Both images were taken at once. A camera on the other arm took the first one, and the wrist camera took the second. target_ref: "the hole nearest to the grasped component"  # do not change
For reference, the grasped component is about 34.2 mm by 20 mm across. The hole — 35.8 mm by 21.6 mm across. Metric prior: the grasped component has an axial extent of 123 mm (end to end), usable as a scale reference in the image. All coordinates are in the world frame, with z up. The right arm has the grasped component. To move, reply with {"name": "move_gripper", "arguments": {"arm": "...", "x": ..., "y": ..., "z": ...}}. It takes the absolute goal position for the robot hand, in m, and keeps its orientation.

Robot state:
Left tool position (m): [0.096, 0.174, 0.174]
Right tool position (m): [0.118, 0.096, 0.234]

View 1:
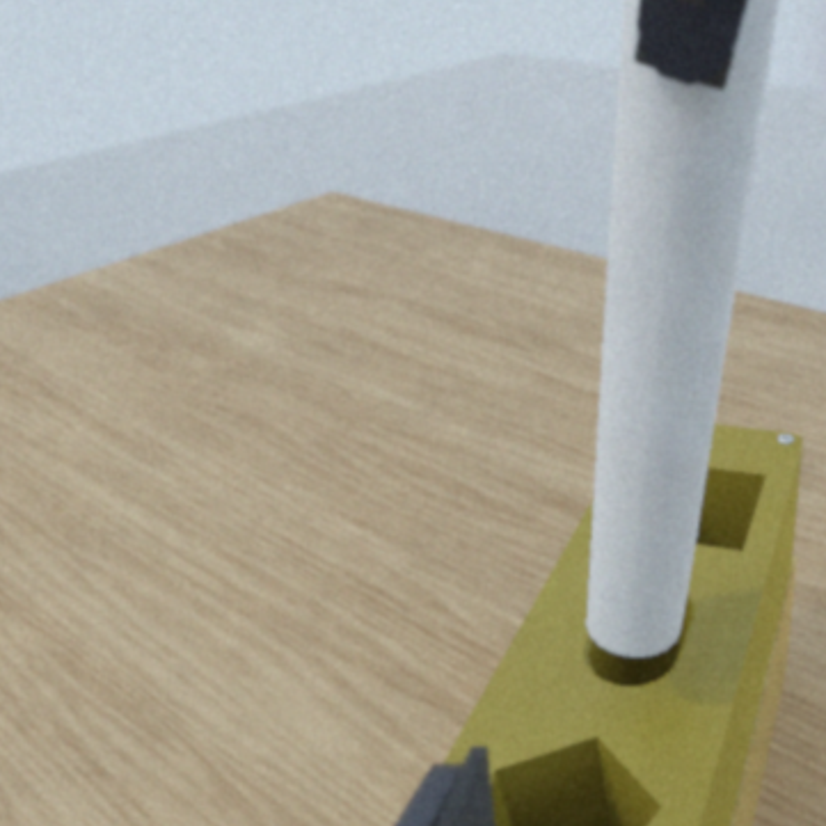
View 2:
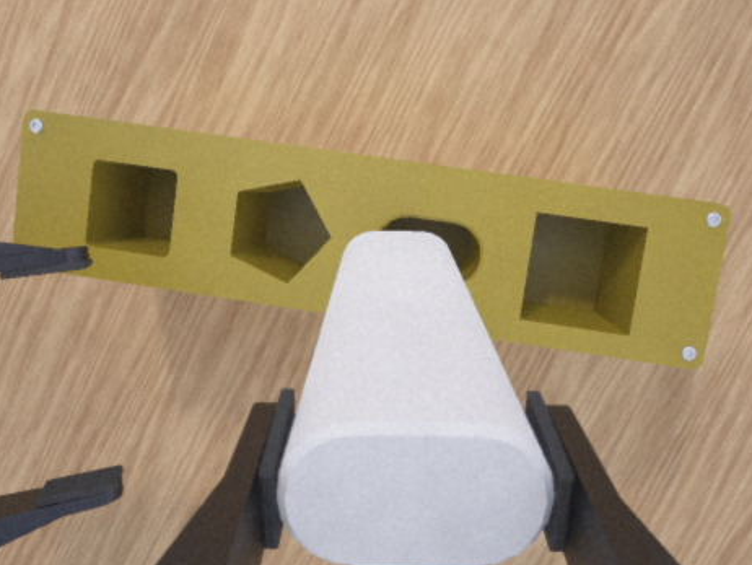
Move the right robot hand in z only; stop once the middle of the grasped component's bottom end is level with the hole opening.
{"name": "move_gripper", "arguments": {"arm": "right", "x": 0.118, "y": 0.096, "z": 0.217}}

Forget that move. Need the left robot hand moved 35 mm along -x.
{"name": "move_gripper", "arguments": {"arm": "left", "x": 0.061, "y": 0.174, "z": 0.174}}
